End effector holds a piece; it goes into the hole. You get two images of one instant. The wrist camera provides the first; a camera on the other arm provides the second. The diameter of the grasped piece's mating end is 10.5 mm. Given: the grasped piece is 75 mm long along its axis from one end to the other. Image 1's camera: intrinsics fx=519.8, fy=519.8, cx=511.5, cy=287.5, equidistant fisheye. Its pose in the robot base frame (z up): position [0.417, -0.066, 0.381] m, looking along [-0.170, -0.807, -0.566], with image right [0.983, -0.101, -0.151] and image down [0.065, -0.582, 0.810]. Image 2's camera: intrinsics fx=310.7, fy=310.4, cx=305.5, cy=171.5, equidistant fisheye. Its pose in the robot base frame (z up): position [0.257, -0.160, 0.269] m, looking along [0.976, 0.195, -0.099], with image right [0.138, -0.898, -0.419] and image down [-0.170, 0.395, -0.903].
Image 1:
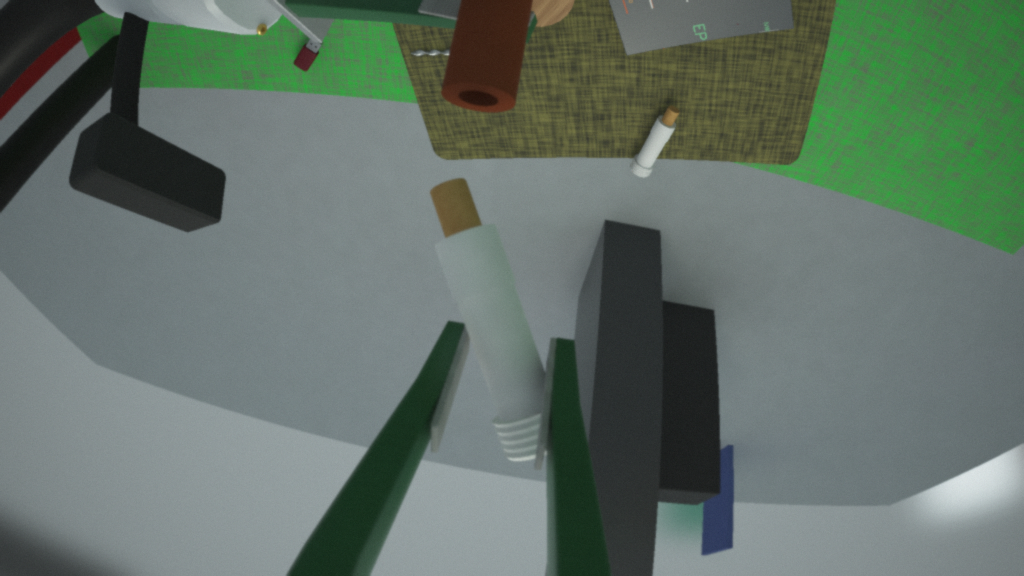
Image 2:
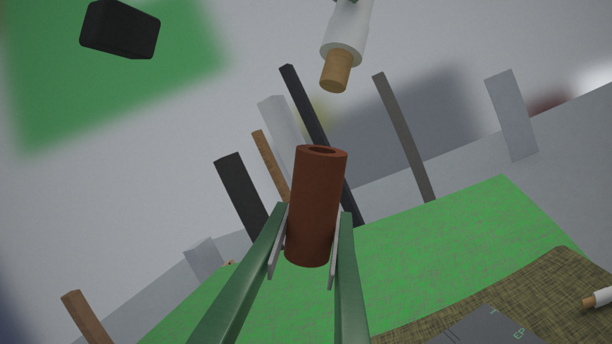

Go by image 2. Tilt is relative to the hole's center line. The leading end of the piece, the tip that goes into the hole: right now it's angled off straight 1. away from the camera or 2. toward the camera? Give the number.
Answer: 2

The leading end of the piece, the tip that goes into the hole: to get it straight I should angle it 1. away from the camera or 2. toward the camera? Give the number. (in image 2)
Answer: 1

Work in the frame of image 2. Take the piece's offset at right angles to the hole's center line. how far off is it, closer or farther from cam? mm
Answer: closer, 5 mm

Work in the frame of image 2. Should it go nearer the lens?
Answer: No

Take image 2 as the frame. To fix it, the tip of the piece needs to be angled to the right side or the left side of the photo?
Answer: It needs to be angled to the right side.

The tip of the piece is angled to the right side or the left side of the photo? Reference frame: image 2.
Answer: It is angled to the left side.

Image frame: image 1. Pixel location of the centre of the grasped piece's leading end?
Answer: (447, 185)

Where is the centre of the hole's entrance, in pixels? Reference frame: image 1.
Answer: (478, 98)

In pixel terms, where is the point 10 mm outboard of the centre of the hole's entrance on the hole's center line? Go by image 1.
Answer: (472, 131)

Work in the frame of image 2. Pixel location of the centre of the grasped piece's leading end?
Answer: (332, 86)

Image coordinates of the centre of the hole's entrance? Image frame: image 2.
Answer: (322, 150)

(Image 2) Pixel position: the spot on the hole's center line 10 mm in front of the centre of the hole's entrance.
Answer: (325, 125)

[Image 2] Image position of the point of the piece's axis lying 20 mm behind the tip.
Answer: (343, 45)

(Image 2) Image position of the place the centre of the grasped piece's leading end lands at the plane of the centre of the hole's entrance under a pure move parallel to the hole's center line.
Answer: (322, 152)

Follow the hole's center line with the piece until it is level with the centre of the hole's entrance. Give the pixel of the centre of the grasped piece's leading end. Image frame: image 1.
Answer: (463, 98)

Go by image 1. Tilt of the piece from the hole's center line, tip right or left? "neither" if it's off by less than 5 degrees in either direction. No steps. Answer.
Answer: left

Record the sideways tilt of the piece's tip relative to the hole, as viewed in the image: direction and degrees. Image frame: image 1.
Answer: Left, 28°
